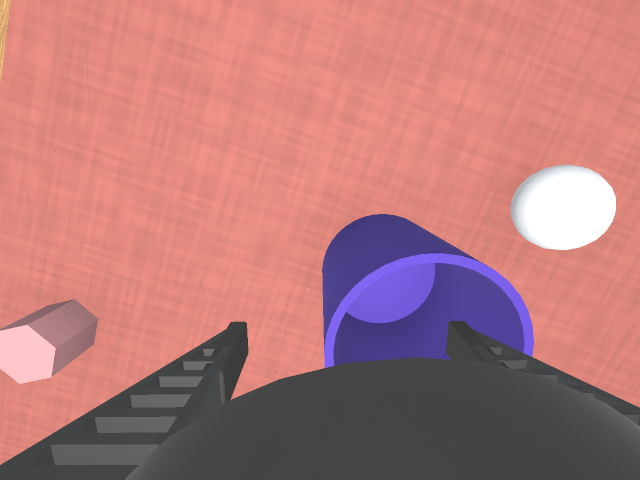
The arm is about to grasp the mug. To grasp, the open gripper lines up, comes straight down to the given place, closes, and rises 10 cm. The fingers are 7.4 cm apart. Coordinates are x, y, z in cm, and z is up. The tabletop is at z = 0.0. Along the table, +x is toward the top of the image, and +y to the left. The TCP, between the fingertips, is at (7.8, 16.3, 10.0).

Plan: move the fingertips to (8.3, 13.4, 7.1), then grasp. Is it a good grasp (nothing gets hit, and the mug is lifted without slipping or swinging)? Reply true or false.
false

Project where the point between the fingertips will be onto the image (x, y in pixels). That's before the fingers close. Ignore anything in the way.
(407, 294)
